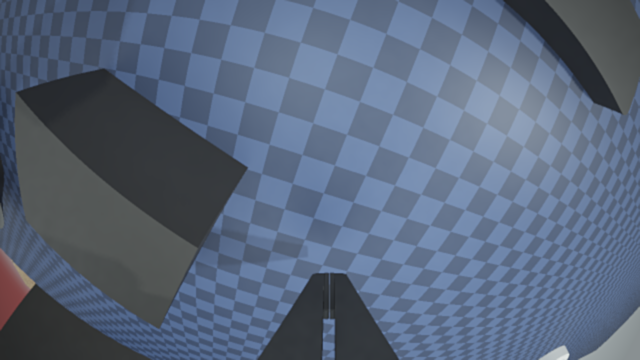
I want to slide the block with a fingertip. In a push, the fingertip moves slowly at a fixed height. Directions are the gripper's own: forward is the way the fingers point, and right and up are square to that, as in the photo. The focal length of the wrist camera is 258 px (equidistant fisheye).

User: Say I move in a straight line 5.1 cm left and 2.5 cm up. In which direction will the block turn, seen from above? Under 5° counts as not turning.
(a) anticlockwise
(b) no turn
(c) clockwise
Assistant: b

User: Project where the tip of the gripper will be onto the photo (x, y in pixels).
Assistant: (187, 221)
